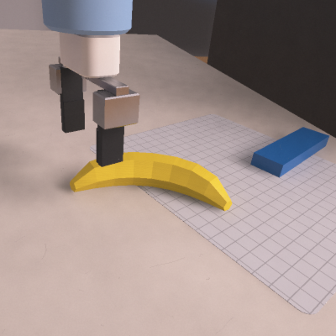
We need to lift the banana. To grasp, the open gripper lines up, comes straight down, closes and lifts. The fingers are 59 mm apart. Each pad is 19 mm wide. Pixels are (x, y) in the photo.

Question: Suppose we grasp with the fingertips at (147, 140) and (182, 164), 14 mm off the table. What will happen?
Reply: A finger hits the banana on the way in.
